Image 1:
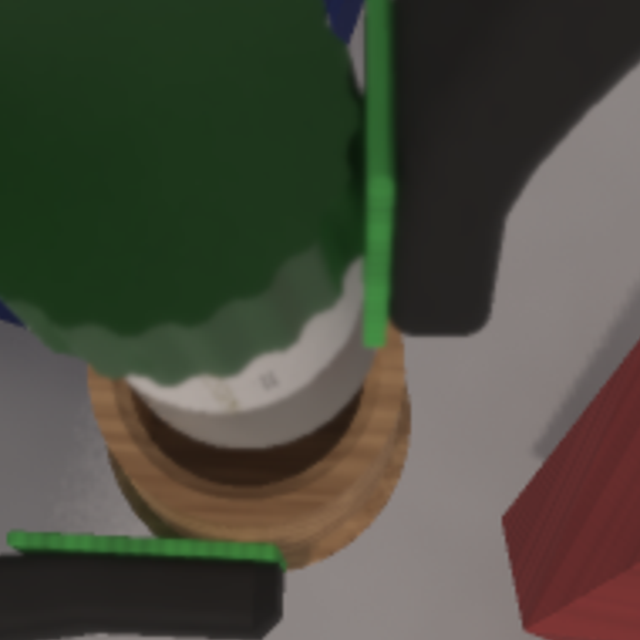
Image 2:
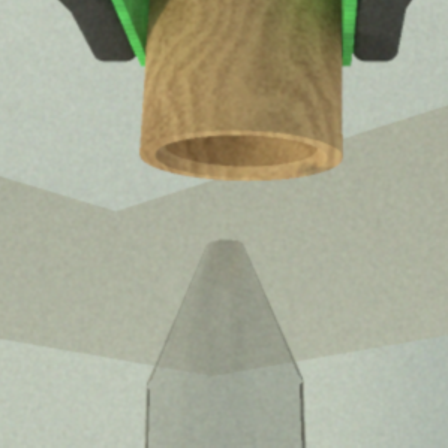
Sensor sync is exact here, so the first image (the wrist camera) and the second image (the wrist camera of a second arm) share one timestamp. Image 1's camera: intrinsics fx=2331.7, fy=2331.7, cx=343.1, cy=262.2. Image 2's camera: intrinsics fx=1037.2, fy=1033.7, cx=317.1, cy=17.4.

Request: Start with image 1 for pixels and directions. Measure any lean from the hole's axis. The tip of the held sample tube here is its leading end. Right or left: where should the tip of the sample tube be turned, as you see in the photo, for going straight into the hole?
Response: left
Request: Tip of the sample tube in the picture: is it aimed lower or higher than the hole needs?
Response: lower
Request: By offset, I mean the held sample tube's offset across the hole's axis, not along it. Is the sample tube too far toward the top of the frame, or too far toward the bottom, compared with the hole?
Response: Too far toward the bottom
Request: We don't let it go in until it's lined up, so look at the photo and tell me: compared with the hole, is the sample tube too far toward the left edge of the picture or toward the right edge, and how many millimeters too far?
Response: Toward the right edge, 3 mm
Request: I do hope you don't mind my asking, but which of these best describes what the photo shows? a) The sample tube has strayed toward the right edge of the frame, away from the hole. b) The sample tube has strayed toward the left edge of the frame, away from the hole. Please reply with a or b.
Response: a
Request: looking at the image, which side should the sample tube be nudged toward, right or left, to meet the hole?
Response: left
